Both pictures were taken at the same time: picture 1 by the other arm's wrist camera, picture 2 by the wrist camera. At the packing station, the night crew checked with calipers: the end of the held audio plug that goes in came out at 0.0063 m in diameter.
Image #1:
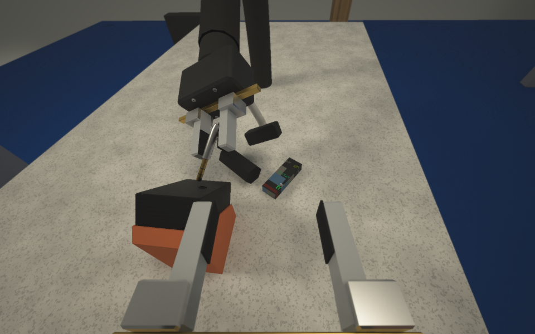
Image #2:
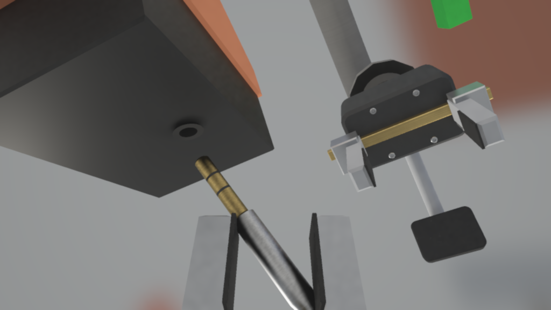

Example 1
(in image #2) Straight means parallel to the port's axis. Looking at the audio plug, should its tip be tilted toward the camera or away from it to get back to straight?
toward
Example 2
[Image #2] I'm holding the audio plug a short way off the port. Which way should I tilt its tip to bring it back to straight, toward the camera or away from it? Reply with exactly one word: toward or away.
toward
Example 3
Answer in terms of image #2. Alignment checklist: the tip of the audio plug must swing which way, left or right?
right
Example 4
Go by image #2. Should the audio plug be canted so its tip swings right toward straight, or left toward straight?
Right
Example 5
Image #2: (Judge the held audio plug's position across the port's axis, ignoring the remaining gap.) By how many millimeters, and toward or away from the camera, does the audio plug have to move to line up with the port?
8 mm toward the camera.
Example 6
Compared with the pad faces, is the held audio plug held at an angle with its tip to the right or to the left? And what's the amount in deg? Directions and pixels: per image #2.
Left, 37°
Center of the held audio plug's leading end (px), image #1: (198, 180)
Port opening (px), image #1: (202, 186)
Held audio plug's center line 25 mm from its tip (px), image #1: (204, 161)
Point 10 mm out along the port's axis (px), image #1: (202, 178)
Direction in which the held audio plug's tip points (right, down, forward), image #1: [-0.37, 0.90, 0.22]
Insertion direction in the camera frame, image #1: [-0.05, 1.00, 0.08]
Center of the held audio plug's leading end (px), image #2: (200, 159)
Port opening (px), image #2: (188, 132)
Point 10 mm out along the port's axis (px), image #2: (193, 154)
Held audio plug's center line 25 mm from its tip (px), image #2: (235, 207)
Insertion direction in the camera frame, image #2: [-0.28, -0.87, 0.41]
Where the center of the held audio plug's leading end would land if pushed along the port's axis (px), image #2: (196, 141)
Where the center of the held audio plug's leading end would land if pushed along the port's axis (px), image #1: (198, 187)
